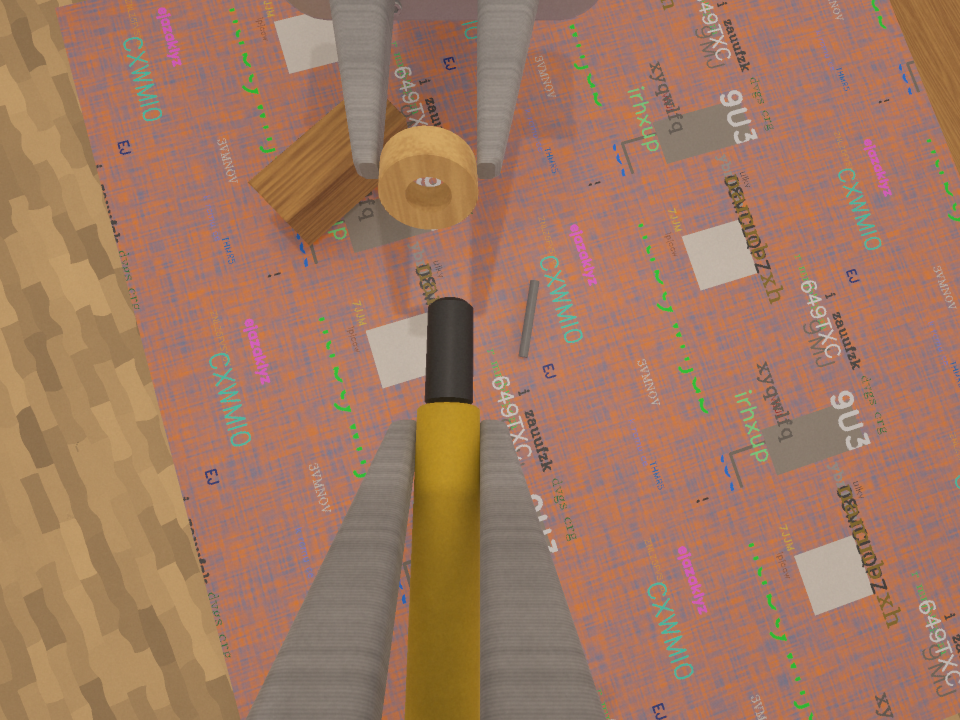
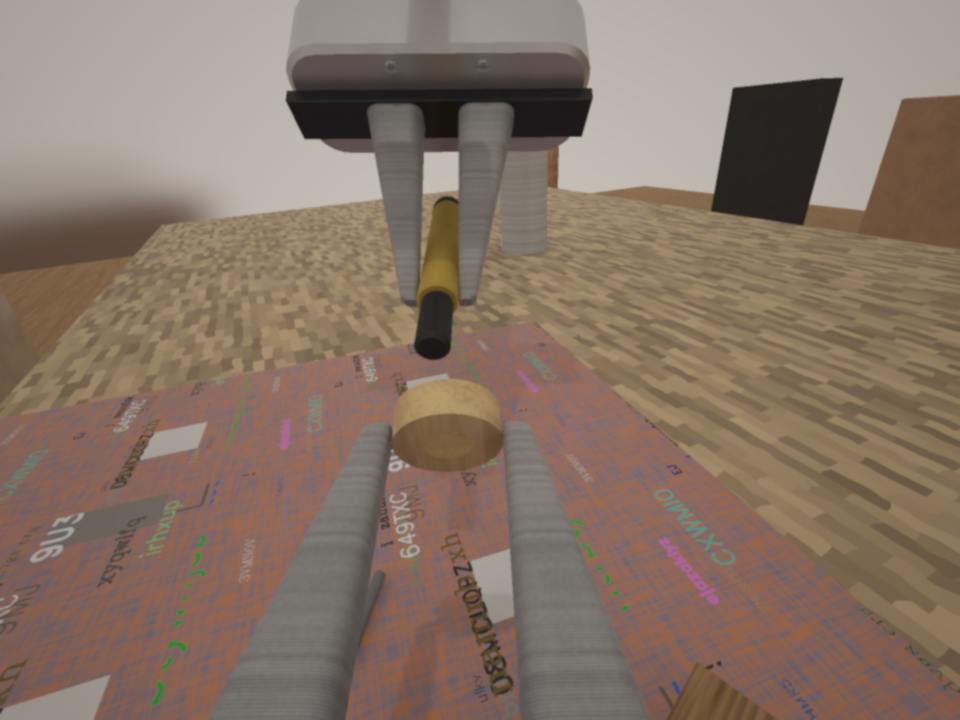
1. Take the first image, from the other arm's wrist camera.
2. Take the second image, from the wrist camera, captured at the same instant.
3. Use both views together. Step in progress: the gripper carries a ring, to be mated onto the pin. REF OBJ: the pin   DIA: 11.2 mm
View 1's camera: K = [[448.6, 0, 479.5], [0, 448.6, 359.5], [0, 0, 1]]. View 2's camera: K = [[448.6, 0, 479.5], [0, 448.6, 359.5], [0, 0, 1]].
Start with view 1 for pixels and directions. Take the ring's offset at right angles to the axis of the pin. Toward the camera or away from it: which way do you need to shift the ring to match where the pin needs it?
Away
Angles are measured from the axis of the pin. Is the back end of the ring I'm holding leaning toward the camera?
No.
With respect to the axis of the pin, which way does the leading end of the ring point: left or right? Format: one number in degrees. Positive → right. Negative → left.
2
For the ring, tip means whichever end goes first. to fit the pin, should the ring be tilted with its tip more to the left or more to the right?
left
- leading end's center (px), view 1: (428, 195)
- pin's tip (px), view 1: (450, 304)
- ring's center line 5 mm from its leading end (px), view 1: (428, 181)
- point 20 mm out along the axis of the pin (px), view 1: (452, 233)
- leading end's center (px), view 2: (447, 411)
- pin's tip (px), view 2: (432, 348)
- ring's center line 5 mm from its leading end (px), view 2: (447, 428)
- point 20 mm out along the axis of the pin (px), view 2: (426, 394)
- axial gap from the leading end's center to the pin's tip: 29 mm
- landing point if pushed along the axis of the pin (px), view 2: (451, 340)
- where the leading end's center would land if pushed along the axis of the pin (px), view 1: (424, 298)
